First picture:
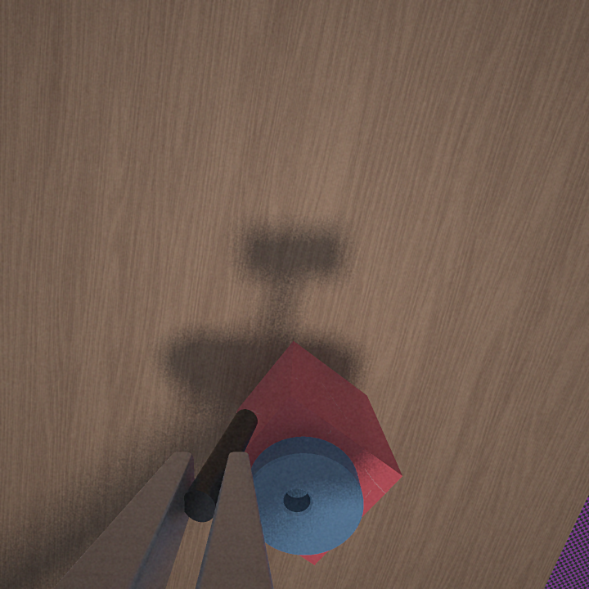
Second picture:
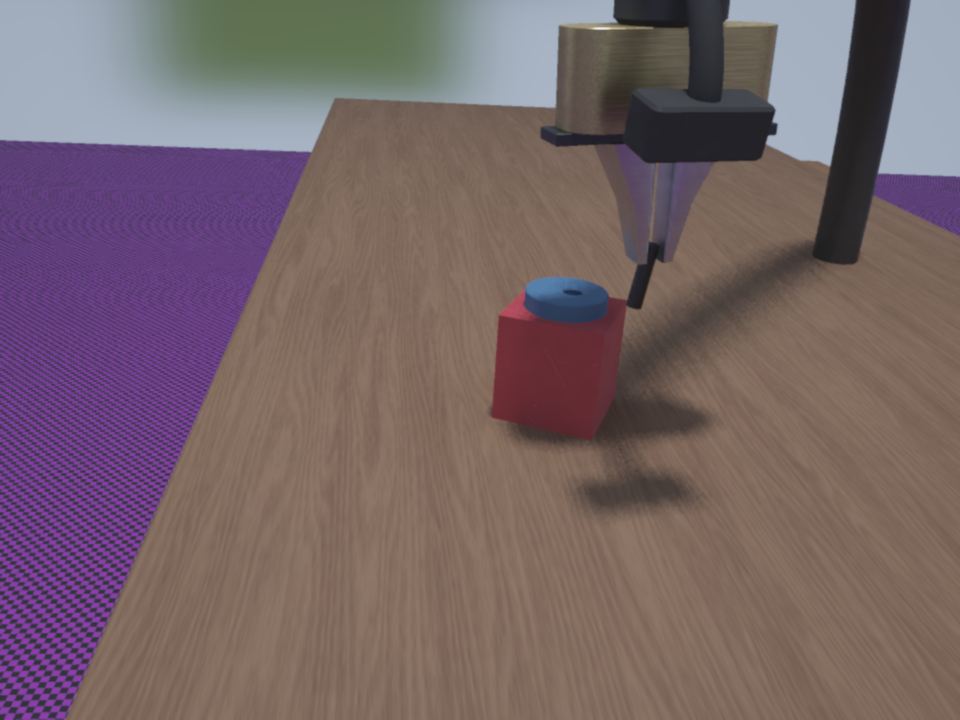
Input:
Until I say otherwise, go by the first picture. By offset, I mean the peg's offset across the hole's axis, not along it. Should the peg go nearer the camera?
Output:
No
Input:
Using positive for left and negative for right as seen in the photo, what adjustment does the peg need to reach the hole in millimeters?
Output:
-22.5 mm
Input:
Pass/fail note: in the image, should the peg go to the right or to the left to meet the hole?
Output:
To the right
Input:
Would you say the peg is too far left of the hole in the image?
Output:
Yes
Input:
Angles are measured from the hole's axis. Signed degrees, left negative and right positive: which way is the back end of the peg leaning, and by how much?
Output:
-8°
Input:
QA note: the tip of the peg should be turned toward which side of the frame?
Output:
Left
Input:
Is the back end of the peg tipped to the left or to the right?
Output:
left
